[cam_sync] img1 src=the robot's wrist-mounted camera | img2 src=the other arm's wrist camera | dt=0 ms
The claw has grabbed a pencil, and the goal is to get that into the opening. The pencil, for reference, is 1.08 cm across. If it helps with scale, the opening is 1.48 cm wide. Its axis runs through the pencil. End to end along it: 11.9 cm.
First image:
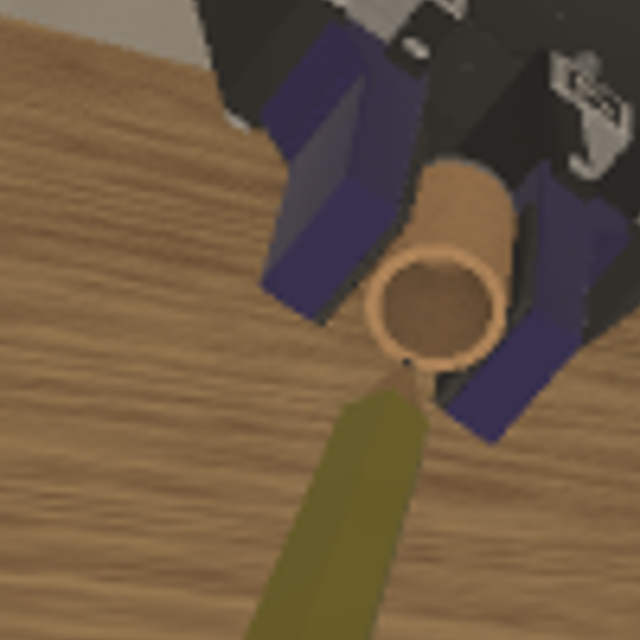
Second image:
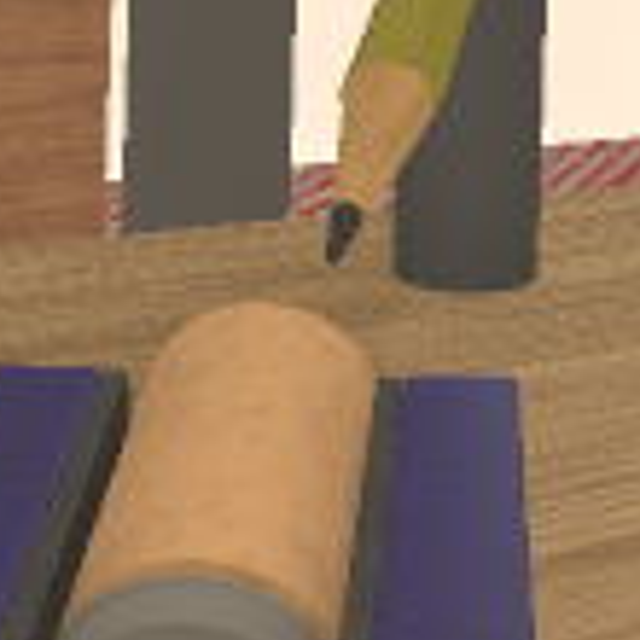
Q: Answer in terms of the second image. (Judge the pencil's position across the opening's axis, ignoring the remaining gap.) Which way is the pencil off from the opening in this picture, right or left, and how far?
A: Right, 2.8 mm
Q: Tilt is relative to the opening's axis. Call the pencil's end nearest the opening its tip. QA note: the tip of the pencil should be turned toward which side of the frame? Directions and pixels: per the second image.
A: Right
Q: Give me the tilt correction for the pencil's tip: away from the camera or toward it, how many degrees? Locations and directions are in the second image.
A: Toward the camera, 9°
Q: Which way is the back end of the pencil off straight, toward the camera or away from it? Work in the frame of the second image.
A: Toward the camera, by 9°.
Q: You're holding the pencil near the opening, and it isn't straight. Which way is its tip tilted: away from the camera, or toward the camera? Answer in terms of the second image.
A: away
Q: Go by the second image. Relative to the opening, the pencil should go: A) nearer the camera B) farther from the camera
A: B
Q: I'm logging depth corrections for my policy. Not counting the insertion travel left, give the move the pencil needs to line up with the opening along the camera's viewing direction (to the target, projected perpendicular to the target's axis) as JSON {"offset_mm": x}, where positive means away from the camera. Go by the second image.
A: {"offset_mm": 1.6}
